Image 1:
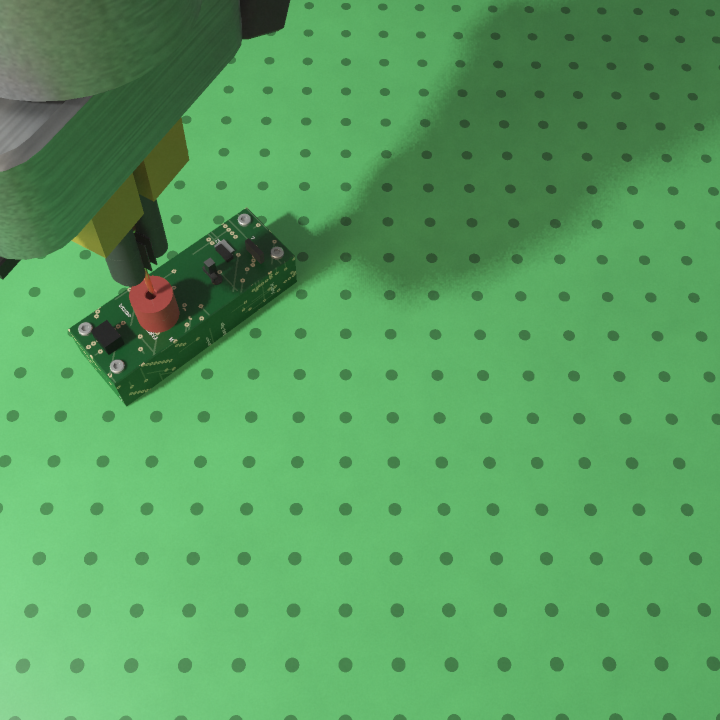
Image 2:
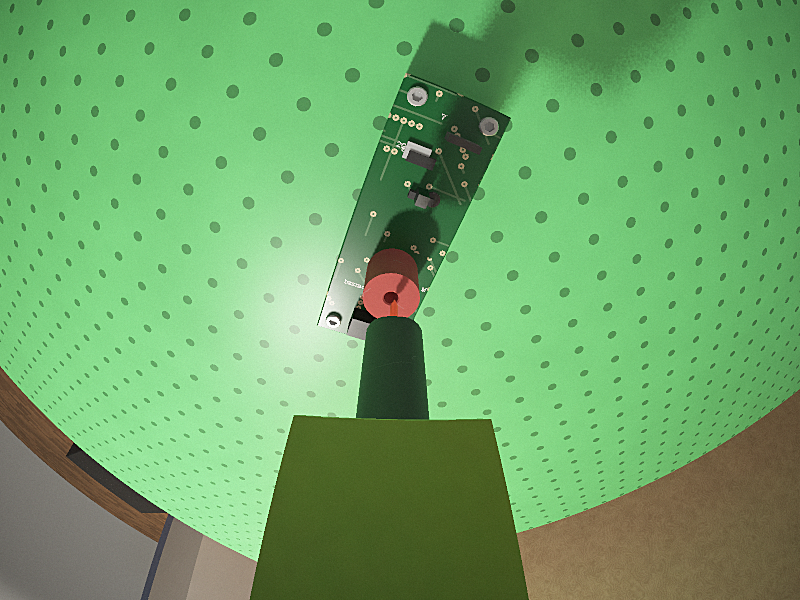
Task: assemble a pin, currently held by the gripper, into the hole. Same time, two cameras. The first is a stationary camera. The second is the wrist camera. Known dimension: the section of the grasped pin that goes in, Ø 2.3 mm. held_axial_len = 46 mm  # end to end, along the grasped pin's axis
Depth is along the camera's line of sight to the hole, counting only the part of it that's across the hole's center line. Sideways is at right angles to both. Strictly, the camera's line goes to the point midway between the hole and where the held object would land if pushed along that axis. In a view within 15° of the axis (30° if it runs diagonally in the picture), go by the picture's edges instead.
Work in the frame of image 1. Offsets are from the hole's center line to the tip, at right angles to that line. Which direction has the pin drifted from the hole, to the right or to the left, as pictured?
It has drifted to the right.
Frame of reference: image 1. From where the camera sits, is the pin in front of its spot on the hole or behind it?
in front
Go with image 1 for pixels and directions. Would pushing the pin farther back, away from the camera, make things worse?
No
